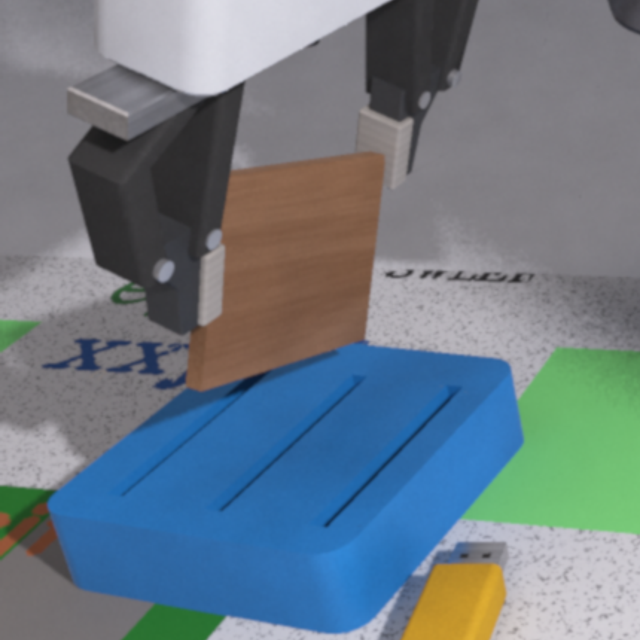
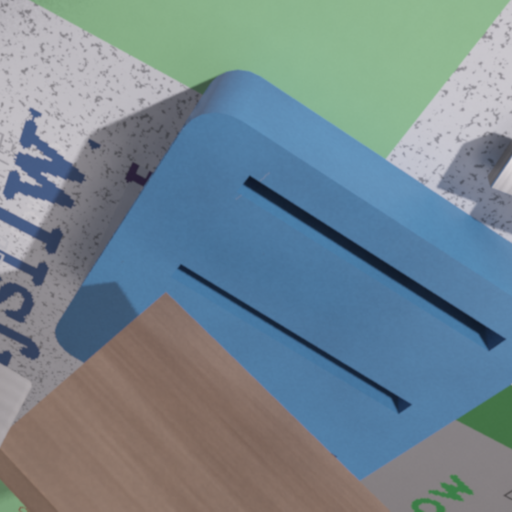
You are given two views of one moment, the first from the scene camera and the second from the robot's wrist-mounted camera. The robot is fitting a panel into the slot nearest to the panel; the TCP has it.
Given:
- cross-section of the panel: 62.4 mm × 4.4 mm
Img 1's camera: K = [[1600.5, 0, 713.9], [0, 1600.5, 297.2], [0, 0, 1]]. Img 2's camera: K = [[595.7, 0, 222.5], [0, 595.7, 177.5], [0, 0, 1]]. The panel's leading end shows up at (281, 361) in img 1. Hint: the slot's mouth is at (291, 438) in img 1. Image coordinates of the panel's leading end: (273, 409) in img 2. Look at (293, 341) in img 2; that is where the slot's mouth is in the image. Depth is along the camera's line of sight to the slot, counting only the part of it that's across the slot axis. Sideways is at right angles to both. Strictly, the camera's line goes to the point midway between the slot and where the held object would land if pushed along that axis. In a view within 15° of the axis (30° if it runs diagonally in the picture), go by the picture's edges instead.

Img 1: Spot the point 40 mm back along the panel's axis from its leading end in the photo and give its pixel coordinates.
(297, 200)
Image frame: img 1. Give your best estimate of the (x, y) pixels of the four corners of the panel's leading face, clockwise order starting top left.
(185, 387), (350, 335), (365, 339), (201, 392)
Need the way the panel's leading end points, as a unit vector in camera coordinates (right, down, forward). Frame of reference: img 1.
[-0.16, 0.96, 0.24]
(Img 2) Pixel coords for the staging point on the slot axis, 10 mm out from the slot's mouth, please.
(288, 376)
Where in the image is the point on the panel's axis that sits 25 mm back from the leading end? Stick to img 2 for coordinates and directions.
(228, 499)
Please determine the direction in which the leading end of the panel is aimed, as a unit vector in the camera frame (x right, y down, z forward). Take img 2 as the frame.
[0.36, -0.22, 0.91]
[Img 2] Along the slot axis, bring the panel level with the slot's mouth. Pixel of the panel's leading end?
(286, 334)
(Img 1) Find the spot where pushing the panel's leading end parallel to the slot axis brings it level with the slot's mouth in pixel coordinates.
(299, 433)
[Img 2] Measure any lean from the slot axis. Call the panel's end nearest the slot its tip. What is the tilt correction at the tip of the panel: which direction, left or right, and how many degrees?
Left, 11°
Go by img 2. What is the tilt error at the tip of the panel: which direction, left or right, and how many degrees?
Right, 11°
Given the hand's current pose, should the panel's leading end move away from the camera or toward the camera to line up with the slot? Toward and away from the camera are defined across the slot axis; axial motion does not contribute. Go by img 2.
Away
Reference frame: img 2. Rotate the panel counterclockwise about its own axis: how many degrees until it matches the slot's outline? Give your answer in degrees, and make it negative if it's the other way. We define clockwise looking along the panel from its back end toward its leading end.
3
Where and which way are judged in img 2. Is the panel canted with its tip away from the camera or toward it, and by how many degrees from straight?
Tip away from the camera, 17°
